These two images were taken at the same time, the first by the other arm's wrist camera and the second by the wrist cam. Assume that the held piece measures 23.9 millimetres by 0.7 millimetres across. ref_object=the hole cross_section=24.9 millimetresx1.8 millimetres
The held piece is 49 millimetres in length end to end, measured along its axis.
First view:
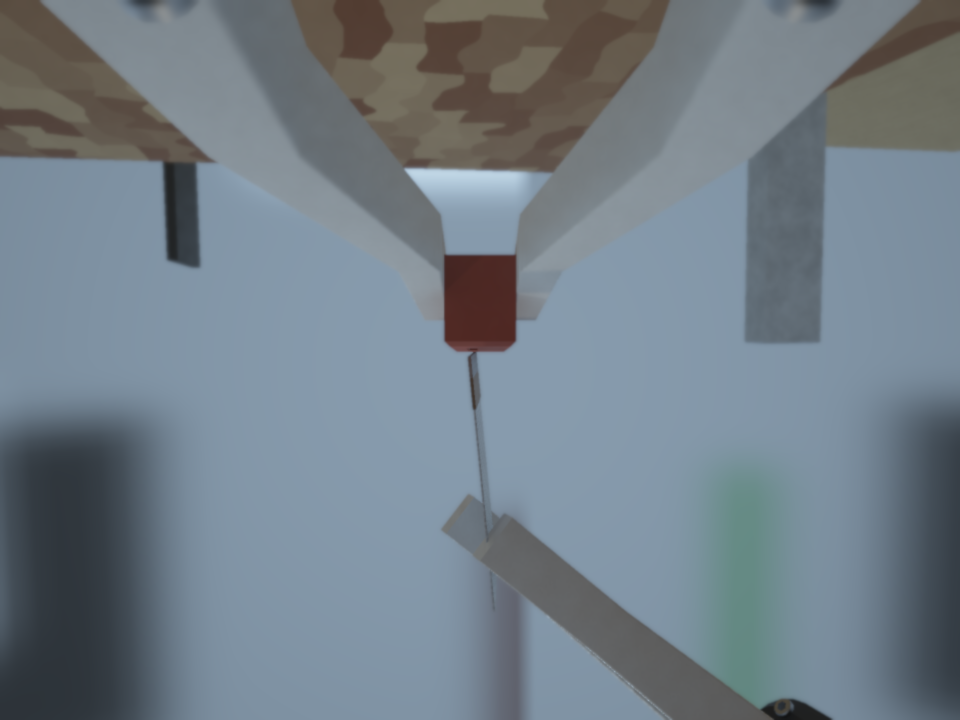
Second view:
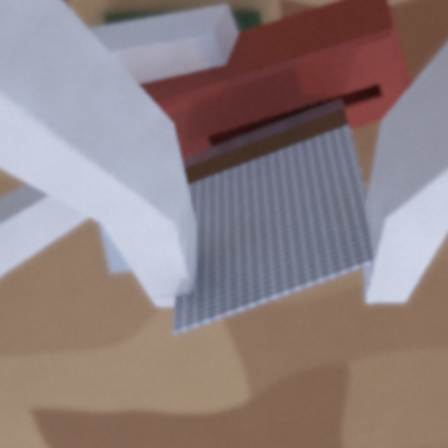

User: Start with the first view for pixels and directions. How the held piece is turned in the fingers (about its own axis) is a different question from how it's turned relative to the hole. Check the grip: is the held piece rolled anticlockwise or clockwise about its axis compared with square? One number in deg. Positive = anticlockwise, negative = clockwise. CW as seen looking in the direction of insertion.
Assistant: 20

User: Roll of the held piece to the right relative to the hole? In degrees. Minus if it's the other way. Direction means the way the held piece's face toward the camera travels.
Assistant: -2

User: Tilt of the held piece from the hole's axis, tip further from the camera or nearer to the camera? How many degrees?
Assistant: 3° nearer

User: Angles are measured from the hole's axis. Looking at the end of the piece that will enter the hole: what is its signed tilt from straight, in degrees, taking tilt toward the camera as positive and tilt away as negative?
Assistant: 3°

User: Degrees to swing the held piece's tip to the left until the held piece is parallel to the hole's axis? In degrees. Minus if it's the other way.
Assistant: -6

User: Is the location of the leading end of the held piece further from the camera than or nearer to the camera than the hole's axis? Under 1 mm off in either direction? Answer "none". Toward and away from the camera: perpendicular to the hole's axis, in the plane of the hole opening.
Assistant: nearer

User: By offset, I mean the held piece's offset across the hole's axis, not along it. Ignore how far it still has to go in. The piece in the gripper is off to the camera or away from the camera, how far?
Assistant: To the camera, 4.8 mm.
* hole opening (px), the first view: (473, 350)
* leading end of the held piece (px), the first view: (472, 354)
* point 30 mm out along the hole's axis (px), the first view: (473, 493)
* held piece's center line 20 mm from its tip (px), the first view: (481, 451)
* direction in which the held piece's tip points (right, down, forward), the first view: [-0.10, -0.99, -0.05]
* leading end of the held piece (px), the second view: (262, 130)
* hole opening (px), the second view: (294, 116)
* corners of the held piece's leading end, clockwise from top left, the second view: (184, 157), (339, 98), (341, 103), (186, 161)
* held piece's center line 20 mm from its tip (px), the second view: (267, 187)
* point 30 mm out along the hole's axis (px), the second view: (301, 230)
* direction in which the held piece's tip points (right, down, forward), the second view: [-0.07, -0.51, 0.86]
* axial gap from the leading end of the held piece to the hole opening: 0.9 mm
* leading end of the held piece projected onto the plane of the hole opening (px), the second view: (262, 127)
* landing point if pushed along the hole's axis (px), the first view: (472, 349)

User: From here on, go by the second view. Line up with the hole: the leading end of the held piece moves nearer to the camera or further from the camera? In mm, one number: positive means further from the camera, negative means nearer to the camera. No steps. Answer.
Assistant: -1.4

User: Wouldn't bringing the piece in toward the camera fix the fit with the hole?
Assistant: Yes
